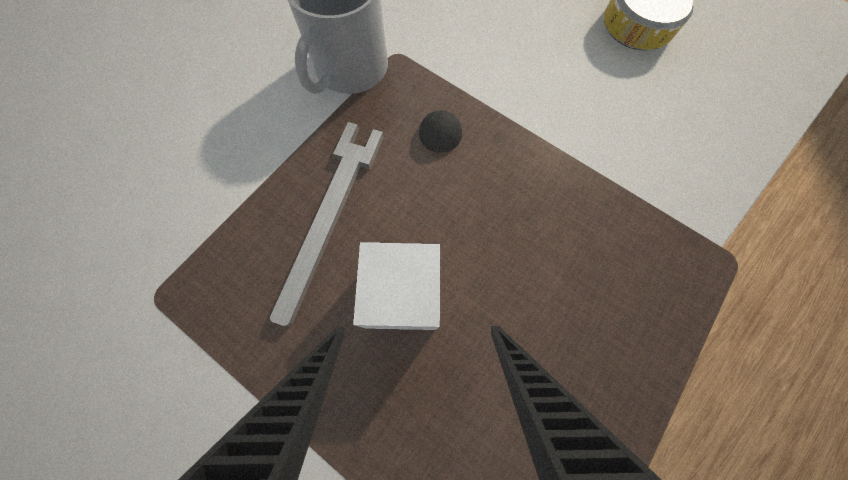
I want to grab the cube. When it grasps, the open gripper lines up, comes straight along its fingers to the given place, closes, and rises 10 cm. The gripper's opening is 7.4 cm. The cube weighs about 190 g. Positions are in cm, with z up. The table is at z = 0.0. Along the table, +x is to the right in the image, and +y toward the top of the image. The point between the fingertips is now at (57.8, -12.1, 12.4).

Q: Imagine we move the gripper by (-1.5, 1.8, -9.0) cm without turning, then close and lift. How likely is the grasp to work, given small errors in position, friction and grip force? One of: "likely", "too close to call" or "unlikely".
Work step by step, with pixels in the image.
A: Open fingertips: (351, 310) and (446, 309)
Their height above the table: 3.4 cm
Way in: clear.
The fingers overlap it by 2.7 cm from their tips.
Width at the pads: 6.0 cm
Once gripped, the pads press on it head-on.
Weight: about 190 g
Center of mass: (400, 289)
The pads can hold that.
Answer: likely

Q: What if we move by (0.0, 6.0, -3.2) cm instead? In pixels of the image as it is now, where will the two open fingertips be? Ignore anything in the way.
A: (361, 236) and (474, 236)

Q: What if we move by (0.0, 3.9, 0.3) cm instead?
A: (348, 254) and (487, 254)

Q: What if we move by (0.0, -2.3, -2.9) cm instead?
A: (352, 374) and (482, 373)

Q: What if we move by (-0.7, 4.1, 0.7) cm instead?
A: (334, 247) and (476, 247)
